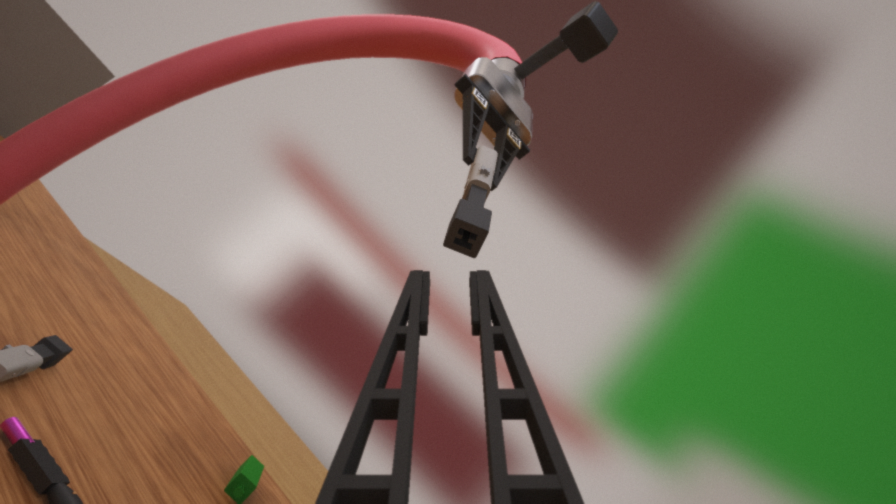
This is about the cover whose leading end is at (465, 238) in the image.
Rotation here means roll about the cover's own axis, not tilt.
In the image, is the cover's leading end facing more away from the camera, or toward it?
Toward
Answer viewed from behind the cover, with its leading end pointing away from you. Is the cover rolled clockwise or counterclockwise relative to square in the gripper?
Clockwise
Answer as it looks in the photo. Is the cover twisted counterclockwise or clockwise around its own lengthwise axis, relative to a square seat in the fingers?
Counterclockwise
